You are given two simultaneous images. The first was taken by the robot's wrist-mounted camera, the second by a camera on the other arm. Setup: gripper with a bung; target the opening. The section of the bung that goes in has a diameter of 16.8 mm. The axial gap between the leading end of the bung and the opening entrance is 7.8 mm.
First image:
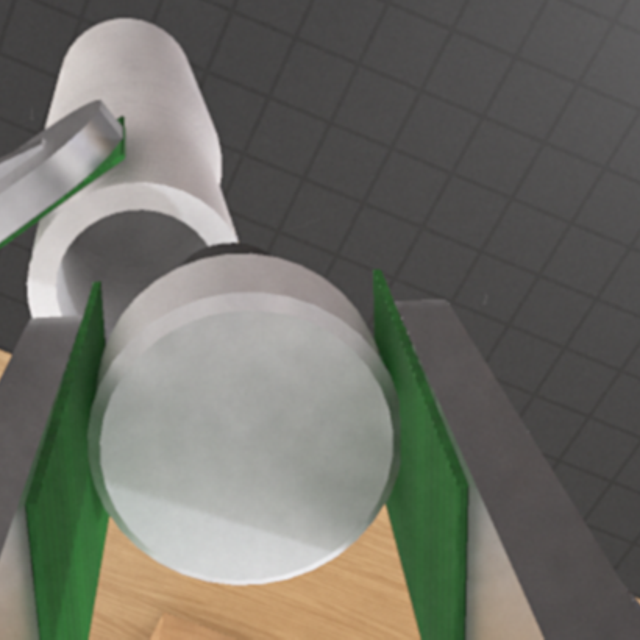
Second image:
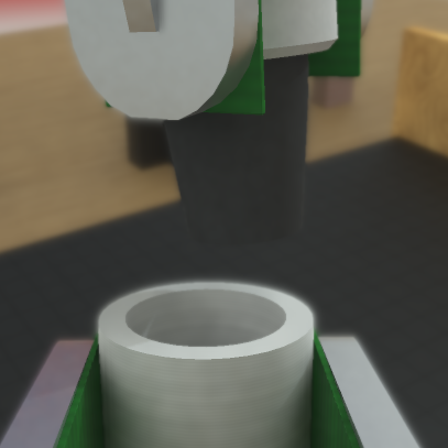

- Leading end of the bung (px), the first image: (230, 306)
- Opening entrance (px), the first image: (138, 287)
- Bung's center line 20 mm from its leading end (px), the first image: (240, 386)
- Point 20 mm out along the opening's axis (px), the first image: (143, 369)
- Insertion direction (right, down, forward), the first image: [-0.11, -0.27, 0.96]
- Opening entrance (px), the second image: (205, 315)
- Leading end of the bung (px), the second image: (245, 228)
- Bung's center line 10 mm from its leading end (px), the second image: (237, 144)
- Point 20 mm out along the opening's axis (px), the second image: (203, 134)
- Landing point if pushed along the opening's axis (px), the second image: (245, 291)
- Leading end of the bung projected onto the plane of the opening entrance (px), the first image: (223, 278)

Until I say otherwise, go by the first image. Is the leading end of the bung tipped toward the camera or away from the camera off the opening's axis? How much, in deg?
Away, 3.8°

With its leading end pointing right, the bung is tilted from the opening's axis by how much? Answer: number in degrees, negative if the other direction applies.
3.3

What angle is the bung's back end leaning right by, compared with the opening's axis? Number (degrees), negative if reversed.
-3.3
